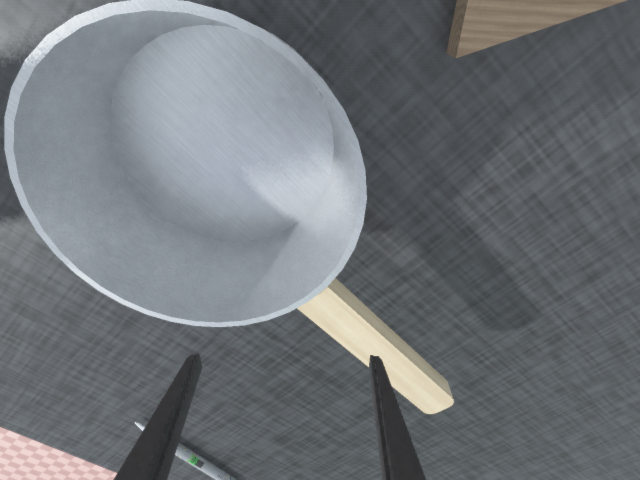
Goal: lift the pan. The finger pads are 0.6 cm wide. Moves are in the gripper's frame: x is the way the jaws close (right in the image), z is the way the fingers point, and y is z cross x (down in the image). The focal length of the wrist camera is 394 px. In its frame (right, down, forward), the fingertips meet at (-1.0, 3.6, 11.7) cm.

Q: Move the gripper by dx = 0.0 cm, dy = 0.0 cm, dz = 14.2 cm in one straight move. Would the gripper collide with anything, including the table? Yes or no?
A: Yes

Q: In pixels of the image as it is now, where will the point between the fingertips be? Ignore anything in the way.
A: (303, 171)

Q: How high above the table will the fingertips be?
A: 0.2 cm

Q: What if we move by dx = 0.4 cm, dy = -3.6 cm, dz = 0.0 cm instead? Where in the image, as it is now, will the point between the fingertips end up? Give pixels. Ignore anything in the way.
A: (294, 263)

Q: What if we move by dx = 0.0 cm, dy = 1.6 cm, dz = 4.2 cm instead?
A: (294, 305)

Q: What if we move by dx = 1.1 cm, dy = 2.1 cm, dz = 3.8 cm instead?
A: (321, 320)

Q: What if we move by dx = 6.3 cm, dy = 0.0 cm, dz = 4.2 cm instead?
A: (456, 274)
